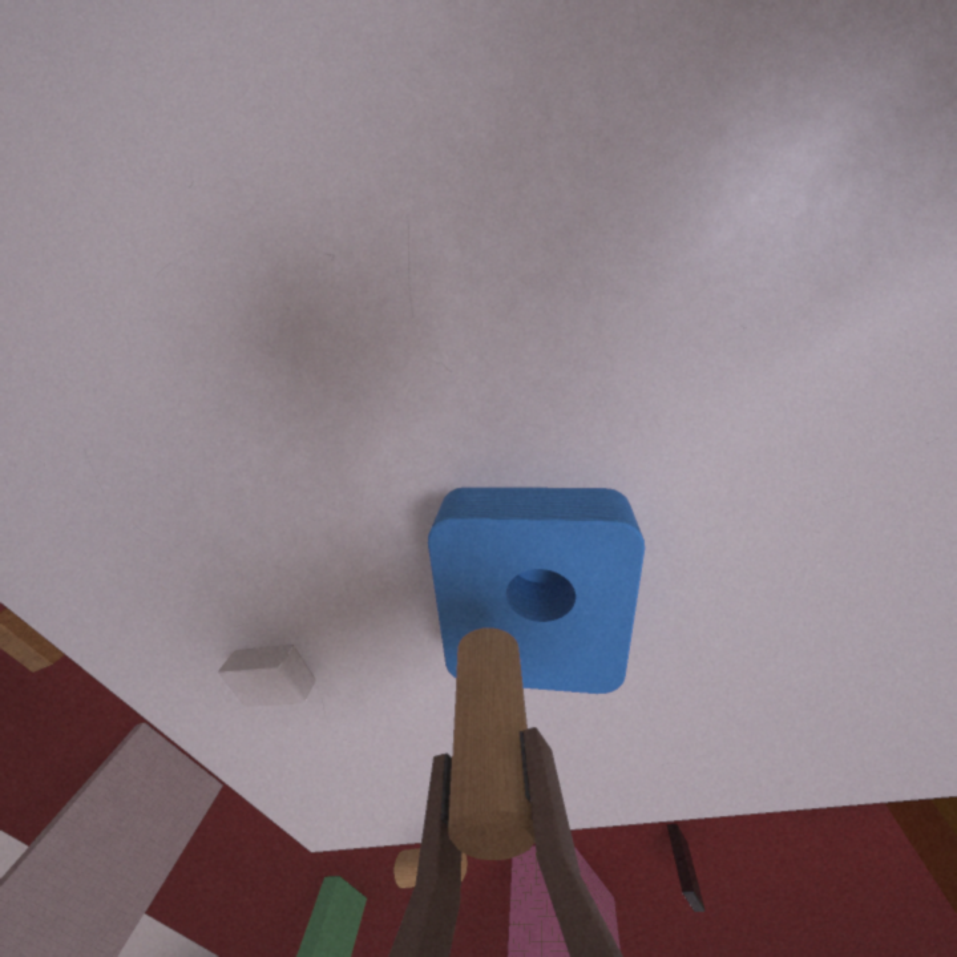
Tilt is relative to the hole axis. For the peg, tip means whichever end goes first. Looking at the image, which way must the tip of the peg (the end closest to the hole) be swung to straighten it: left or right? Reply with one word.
right
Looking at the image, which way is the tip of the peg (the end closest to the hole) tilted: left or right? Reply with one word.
left
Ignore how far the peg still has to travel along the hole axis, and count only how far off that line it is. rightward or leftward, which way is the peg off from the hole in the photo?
leftward
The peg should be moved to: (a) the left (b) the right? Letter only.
b
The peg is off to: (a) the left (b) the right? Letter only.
a
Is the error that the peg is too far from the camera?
Yes
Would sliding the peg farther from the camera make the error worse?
Yes
